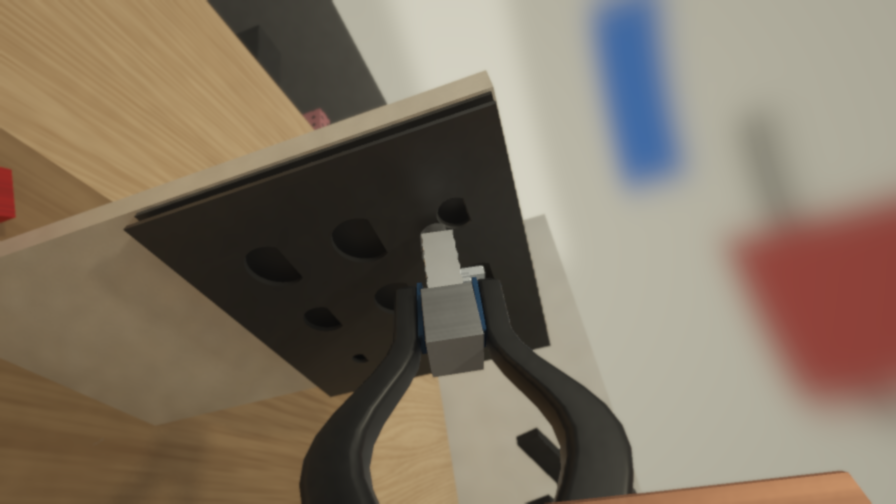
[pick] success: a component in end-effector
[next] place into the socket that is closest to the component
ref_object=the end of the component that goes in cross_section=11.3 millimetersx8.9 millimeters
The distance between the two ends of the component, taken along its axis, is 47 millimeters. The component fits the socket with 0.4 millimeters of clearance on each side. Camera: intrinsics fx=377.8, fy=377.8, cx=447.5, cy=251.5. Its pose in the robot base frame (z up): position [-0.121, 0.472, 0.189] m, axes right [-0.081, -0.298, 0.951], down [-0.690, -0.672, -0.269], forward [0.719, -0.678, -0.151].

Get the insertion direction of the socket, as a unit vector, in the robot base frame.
[1.00, 0.00, 0.00]

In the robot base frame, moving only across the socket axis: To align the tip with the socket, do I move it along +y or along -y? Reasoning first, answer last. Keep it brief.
Move right ≈ 7.4 mm, along [0.00, -0.21, 0.98]
Move farther from the camera ≈ -6.4 mm, along [0.00, -0.98, -0.21]
y: 7.4 × -0.21 + -6.4 × -0.98 = 4.7 mm
Answer: +y

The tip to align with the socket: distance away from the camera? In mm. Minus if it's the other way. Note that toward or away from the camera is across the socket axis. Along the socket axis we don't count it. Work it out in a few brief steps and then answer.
Tip at (436, 235), socket at (455, 213)
Gap along the axis ≈ 2.6 mm
Pushed straight in, it lands at (436, 230)
Its miss has a component of 14.5 px farther from the camera
Scale that way ≈ 2.27 px/mm
Offset = 14.5 / 2.27 = 6.4 mm
Answer: -6.4

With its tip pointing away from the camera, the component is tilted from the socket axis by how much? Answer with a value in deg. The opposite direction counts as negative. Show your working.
Tip at (436, 235)
30 mm back along its center line: (447, 303)
If it were straight, that would be at (442, 305)
The difference has a component of 0.9 px closer to the camera
At about 2.2 px/mm, that's 0.9 / 2.2 = 0.4 mm
Its back end leans asin(0.4 / 30) = 1° that way, so its tip points farther from the camera
Answer: 1

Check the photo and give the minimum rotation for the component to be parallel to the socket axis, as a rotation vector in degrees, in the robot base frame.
[0, -3, 0]

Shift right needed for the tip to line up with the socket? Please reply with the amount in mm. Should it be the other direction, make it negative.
7.4

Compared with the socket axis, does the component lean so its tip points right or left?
Left

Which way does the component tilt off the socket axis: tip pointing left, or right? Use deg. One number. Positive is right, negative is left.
-3

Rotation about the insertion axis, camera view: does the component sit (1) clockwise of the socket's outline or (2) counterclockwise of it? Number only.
1

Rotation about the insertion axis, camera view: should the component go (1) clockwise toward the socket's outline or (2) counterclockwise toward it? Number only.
2

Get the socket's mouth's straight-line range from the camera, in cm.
12.7 cm

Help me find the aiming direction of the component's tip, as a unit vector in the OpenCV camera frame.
[-0.13, -0.67, 0.73]

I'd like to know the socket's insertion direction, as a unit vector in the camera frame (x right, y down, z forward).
[-0.08, -0.69, 0.72]
